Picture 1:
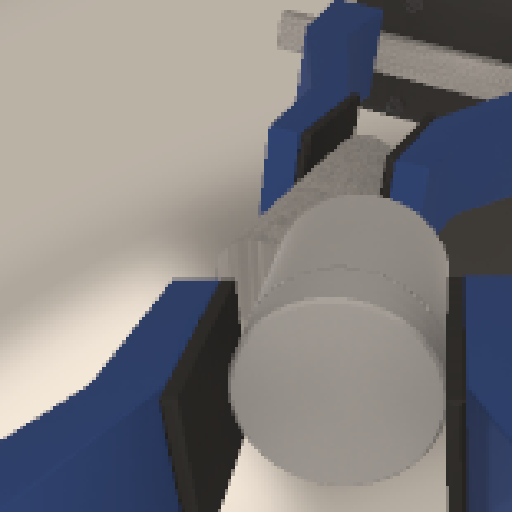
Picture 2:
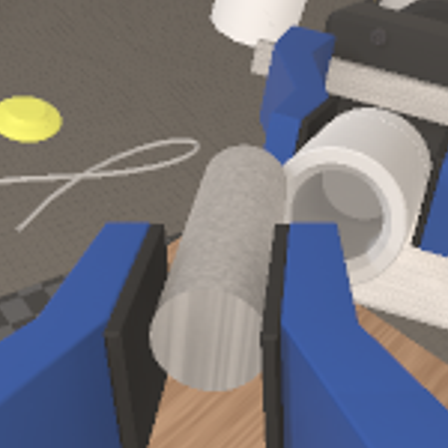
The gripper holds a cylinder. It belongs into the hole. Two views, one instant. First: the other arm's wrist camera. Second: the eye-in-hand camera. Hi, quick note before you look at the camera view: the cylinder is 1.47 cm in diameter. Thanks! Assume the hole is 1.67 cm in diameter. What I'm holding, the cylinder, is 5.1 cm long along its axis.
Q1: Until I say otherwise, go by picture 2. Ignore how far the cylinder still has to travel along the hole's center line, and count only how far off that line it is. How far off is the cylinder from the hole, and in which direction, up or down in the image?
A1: 5.5 mm up

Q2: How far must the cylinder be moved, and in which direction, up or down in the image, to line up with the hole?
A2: 5.5 mm down

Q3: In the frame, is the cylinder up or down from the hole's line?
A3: It's up from the line in the frame.

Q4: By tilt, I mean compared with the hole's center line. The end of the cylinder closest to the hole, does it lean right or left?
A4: It leans left.

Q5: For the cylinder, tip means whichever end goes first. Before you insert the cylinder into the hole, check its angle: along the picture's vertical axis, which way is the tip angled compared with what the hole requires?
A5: Up

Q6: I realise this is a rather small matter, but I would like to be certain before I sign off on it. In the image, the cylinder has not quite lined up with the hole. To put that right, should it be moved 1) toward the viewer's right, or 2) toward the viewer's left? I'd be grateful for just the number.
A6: 1
